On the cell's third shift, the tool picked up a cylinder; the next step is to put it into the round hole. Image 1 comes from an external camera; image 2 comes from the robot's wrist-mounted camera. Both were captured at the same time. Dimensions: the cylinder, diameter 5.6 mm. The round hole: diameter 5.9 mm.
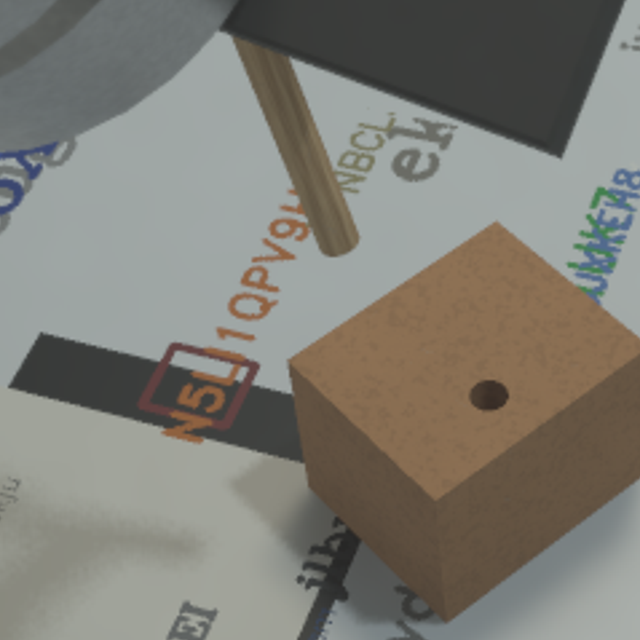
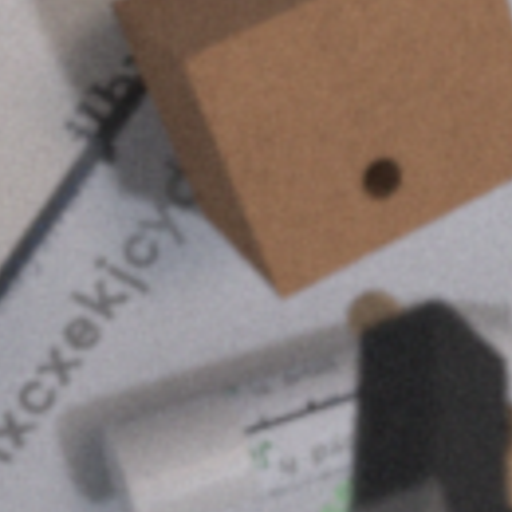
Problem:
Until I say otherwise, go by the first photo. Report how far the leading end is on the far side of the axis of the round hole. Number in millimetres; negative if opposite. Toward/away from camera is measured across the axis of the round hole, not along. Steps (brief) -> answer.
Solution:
The first photo: leading end at (339, 242), round hole at (488, 395)
The second photo: leading end at (373, 315), round hole at (382, 178)
Let g be the gap along the axis, d the offset away from the first photo's camera, and s the offset to the right in the first photo
s ≈ -19.0 mm
In the first photo it looks 21.3 mm out along the axis: 0.61 g + 0.79 d + 0.04 s = 21.3
In the second photo it looks 7.6 mm out along the axis: 0.51 g - 0.35 d + 0.79 s = 7.6
Solving: g = 41.5 mm, d = -4.1 mm
Answer: -4.1
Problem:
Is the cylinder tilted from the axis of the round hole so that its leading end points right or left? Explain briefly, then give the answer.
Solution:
Leading end at (339, 242)
30 mm back along its center line: (268, 66)
If it were straight, that would be at (318, 77)
The difference has a component of 50.2 px left
At about 8.15 px/mm, that's 50.2 / 8.15 = 6.2 mm
Its back end leans asin(6.2 / 30) = 12° that way, so its leading end points right
Answer: Right
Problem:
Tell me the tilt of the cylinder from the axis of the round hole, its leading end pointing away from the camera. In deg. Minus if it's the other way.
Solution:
-7
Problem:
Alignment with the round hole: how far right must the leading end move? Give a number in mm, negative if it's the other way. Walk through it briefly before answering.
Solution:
Leading end at (339, 242), round hole at (488, 395)
Gap along the axis ≈ 41.5 mm
Pushed straight in, it lands at (363, 429)
Its miss has a component of 127.8 px left
Scale that way ≈ 6.71 px/mm
Offset = 127.8 / 6.71 = 19.0 mm
Answer: 19.0
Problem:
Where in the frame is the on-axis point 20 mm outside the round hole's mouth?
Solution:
(484, 309)
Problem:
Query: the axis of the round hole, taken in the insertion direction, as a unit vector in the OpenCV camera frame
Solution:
[0.07, 0.64, 0.76]
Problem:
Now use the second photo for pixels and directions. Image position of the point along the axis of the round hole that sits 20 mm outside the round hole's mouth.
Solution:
(450, 229)
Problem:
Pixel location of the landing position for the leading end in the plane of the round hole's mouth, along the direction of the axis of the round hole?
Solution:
(239, 189)
